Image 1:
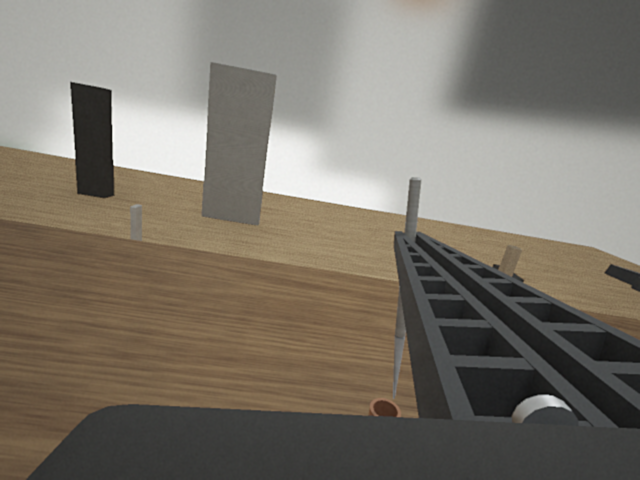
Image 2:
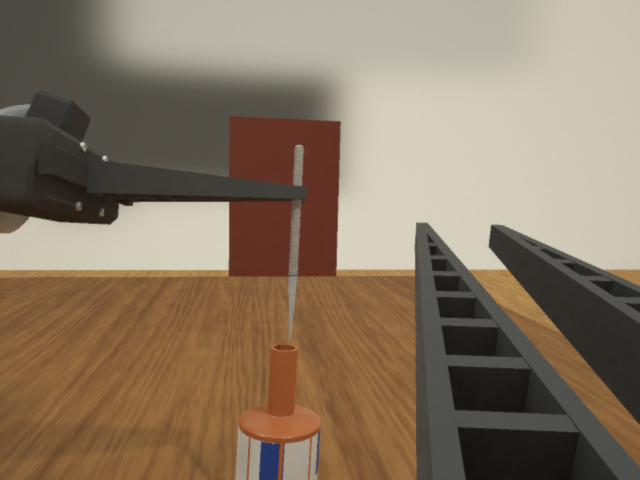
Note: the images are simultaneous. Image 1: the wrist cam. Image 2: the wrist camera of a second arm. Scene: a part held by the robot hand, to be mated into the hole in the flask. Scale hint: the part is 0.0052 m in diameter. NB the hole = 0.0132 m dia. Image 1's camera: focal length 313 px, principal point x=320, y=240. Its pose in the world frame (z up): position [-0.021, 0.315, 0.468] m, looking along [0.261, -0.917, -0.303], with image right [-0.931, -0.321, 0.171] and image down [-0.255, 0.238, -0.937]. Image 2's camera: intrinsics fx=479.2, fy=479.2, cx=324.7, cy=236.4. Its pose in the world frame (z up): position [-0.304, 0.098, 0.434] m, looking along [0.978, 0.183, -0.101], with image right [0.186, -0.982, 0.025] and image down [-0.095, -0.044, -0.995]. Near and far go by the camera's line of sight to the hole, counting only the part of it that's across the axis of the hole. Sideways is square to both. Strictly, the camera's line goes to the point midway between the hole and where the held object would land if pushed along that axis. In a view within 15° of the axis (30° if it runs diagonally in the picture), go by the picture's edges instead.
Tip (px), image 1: x=393, y=398
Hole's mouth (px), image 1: x=385, y=409
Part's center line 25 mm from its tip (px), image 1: x=397, y=358
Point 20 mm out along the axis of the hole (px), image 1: x=391, y=378
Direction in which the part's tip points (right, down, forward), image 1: [-0.02, 0.96, 0.27]
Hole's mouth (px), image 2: x=284, y=347
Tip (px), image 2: x=289, y=340
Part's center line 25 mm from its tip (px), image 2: x=291, y=298
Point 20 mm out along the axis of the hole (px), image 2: x=286, y=314
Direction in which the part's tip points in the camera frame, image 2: [-0.04, 1.00, -0.06]
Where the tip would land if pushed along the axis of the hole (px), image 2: x=289, y=349
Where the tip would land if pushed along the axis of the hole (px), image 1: x=392, y=406

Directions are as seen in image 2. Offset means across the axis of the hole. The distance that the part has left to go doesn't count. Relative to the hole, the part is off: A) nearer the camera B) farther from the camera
A

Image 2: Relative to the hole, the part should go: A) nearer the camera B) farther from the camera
B

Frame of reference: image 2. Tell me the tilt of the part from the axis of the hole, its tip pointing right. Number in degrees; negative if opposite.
1

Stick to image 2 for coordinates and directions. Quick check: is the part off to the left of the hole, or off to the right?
It's off to the right.

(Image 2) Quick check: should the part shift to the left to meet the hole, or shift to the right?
It should shift to the left.

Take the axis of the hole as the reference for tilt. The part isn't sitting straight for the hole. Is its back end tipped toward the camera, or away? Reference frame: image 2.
Away

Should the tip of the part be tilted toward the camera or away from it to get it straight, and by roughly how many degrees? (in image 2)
Away from the camera, 5°

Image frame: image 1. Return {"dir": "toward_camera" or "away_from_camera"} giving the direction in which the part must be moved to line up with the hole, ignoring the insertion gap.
{"dir": "toward_camera"}

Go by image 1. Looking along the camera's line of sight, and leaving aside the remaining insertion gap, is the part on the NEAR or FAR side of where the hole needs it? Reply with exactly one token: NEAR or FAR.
FAR
